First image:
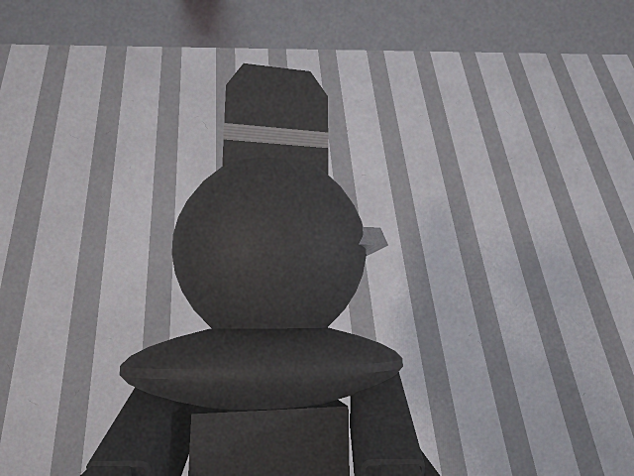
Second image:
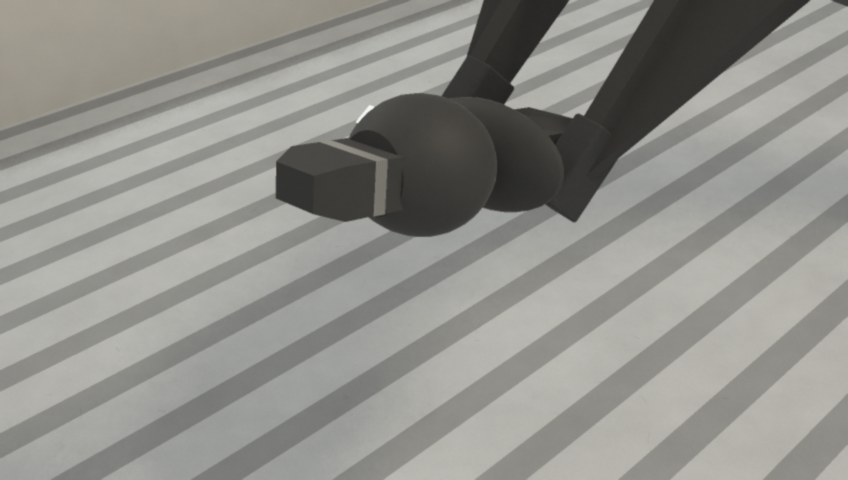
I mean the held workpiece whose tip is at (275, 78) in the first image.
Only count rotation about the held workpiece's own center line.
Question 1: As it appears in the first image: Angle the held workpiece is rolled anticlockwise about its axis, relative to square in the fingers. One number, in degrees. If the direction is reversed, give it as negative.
-12

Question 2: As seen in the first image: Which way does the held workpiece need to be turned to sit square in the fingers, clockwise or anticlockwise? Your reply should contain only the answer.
anticlockwise
